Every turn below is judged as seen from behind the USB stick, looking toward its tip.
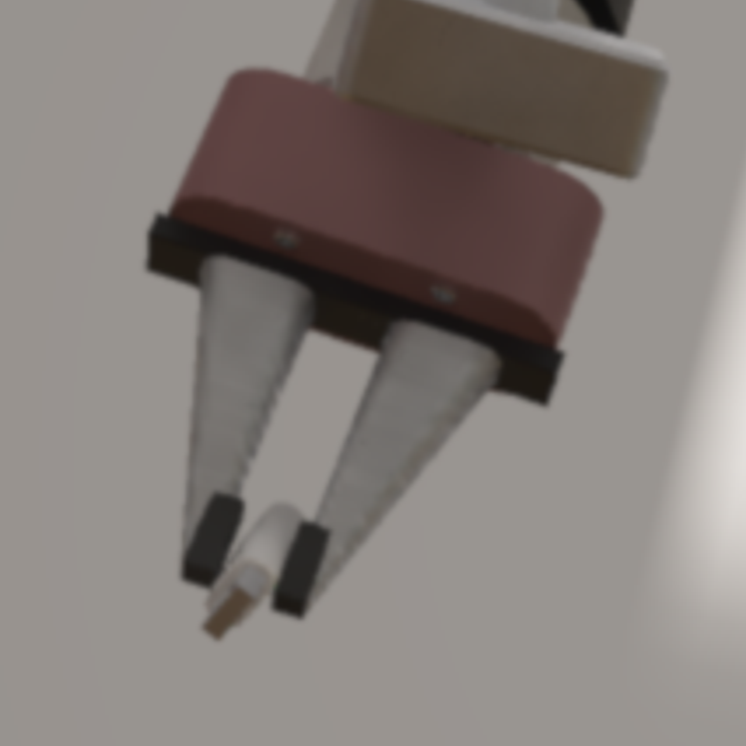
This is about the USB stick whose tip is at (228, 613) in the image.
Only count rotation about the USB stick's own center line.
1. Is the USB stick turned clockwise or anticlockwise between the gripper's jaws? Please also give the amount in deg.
Anticlockwise, 21°

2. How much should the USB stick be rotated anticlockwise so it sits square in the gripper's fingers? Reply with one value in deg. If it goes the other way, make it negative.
-21
